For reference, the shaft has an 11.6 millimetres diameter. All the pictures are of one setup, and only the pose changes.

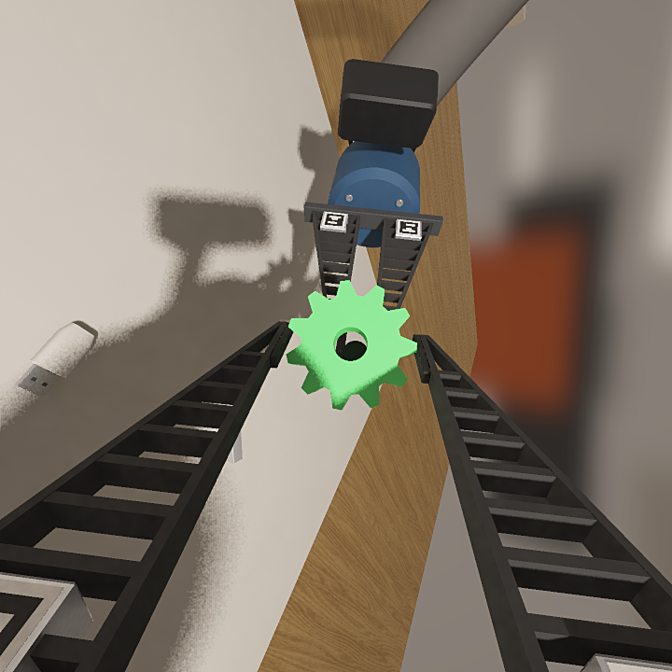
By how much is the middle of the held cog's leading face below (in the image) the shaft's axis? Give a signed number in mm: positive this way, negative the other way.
-2
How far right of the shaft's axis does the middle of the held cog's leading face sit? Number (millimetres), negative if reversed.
-2

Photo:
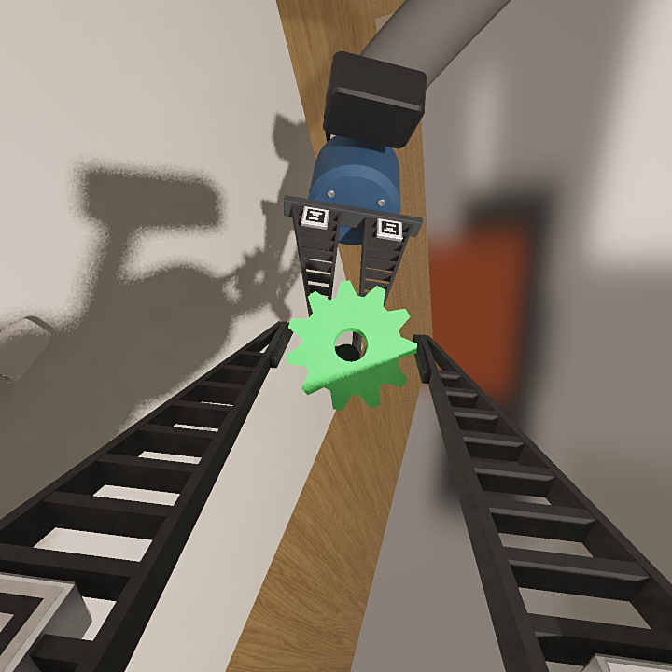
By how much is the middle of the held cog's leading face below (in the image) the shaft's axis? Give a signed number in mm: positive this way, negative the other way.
-4
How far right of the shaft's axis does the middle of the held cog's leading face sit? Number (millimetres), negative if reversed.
0

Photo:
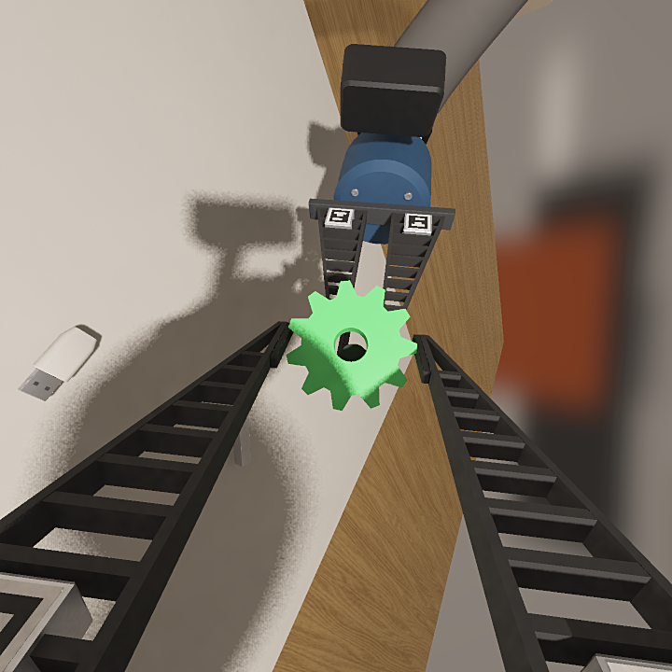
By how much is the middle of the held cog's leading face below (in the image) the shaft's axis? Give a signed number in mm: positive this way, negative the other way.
-4
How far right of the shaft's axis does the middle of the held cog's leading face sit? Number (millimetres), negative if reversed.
-1

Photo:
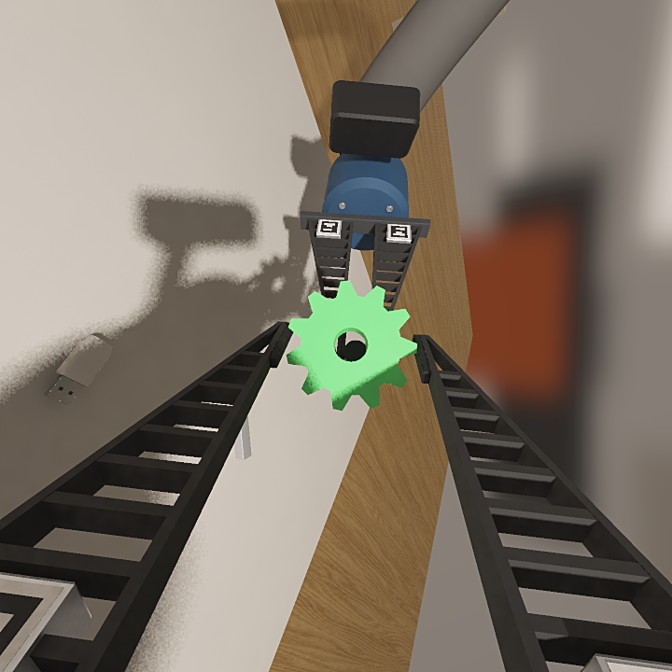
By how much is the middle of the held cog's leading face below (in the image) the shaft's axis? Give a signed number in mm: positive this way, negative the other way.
0
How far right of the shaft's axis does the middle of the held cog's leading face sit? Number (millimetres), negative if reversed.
-3

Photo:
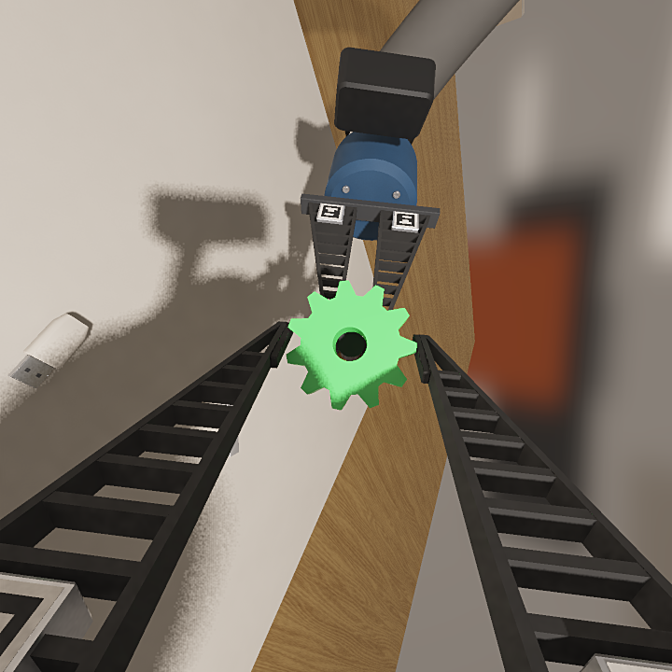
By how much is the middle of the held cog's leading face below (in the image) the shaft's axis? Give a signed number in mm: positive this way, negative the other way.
2
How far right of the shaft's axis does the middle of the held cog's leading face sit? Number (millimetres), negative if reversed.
0

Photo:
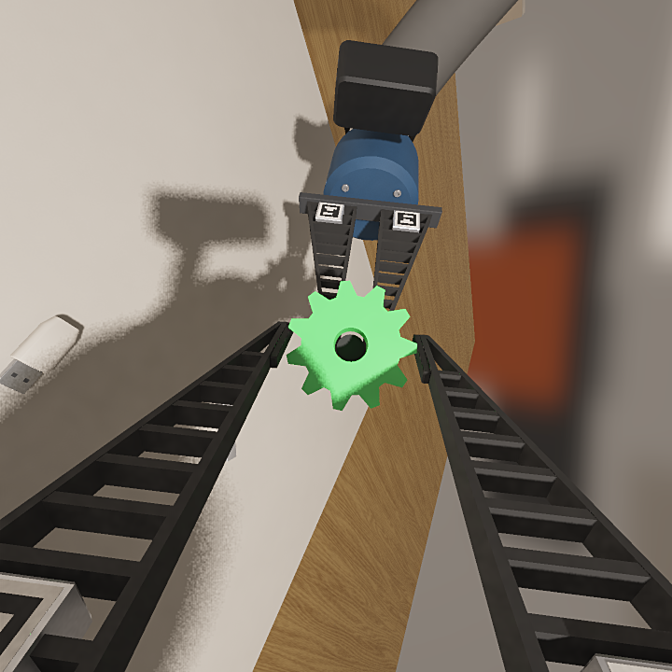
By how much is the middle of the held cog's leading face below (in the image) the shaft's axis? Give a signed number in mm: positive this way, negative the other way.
0
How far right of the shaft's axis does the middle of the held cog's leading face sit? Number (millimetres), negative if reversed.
0

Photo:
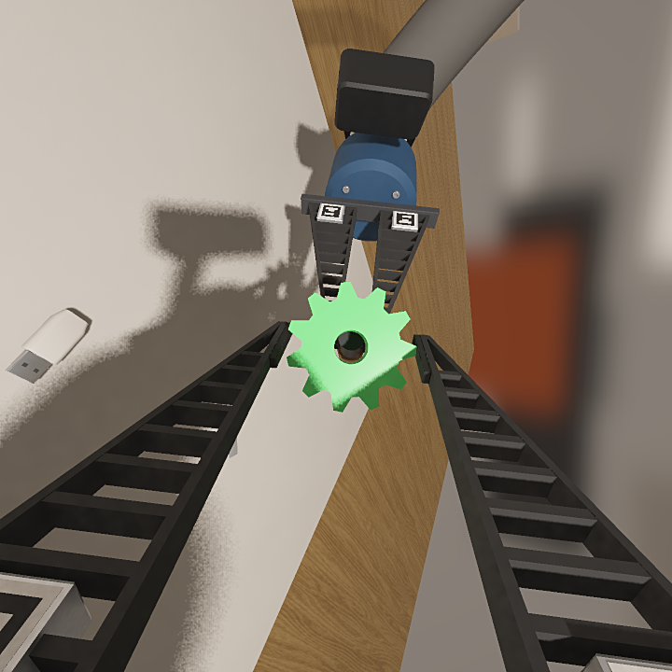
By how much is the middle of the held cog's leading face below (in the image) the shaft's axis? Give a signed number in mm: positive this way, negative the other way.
5
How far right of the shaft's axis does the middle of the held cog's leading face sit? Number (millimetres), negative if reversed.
-1

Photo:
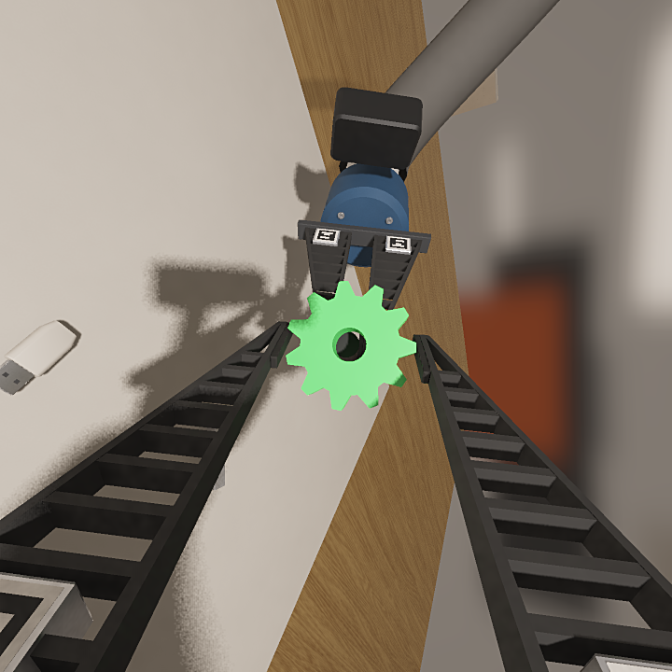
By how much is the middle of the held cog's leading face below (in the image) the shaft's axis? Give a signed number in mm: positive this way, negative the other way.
3
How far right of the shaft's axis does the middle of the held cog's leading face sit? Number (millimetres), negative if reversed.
2
